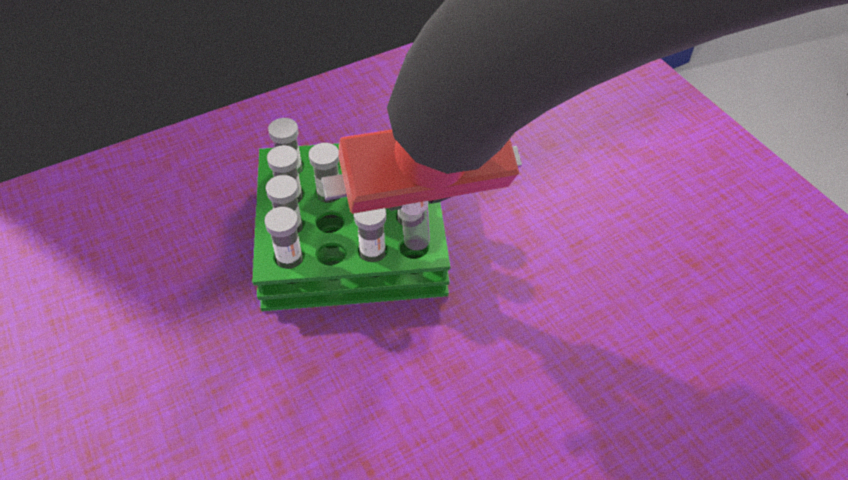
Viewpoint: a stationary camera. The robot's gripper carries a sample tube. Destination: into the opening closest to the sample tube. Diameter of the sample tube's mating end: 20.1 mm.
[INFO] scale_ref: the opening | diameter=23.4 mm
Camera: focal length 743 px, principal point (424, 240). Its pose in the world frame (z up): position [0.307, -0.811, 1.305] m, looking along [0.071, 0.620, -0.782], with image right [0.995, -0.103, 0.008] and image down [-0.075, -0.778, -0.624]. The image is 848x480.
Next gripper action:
Tilt the sample tube's top 3° right, pivoting on its bottom. Shift the sample tube 3 mm left and 10 mm away from the camera. Then push it straight in.
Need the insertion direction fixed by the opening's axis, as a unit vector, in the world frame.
[0.00, 0.00, -1.00]
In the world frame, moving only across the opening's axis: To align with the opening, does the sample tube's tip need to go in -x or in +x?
-x
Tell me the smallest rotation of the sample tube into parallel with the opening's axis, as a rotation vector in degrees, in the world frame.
[2, 3, 0]
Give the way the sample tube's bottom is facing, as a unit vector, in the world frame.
[0.05, -0.04, -1.00]
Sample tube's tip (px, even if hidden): (417, 240)
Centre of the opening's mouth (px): (413, 246)
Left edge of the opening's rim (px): (399, 246)
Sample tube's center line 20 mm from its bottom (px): (415, 223)
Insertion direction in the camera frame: [-0.01, 0.62, 0.78]
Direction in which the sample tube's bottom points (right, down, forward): [0.05, 0.65, 0.76]
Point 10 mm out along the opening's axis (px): (413, 239)
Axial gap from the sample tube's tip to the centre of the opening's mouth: 20 mm
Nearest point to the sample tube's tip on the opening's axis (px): (413, 231)
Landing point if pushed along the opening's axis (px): (417, 256)
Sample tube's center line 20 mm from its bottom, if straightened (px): (417, 224)
